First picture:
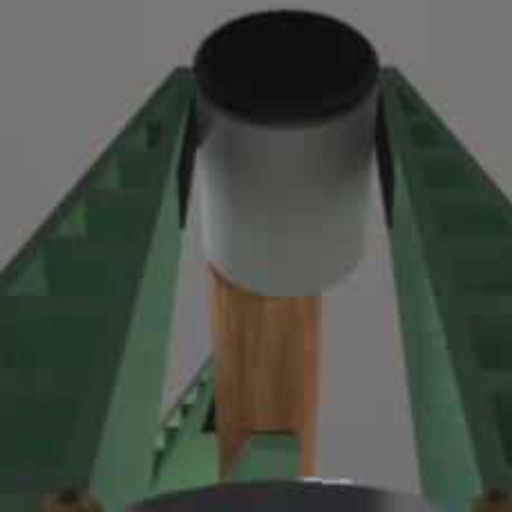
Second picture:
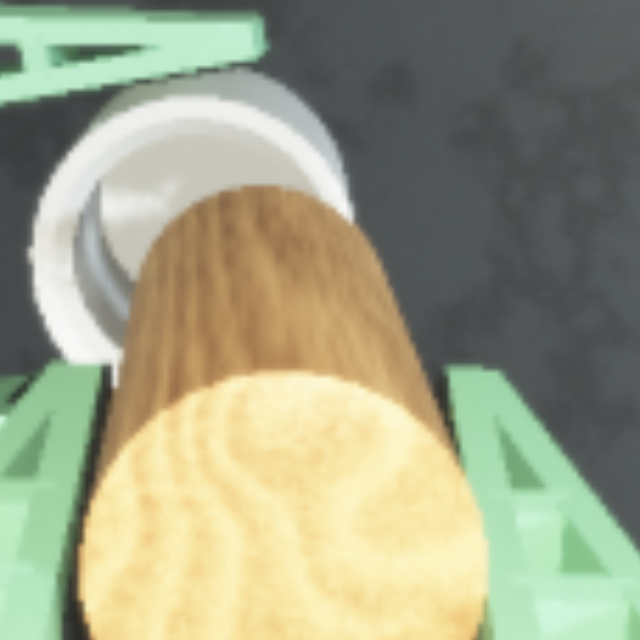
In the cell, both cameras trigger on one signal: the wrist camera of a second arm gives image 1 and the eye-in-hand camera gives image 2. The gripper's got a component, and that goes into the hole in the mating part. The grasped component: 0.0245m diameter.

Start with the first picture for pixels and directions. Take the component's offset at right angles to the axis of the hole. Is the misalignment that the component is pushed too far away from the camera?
Yes
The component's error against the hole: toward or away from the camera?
Away
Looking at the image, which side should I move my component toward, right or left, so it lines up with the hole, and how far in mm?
Right, 4.0 mm
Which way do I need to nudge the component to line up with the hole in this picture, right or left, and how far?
Right, 4.0 mm
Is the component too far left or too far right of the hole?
left
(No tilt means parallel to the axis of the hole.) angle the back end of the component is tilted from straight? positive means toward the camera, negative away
-2°
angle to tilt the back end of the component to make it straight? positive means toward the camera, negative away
+2°
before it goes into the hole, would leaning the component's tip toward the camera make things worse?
yes
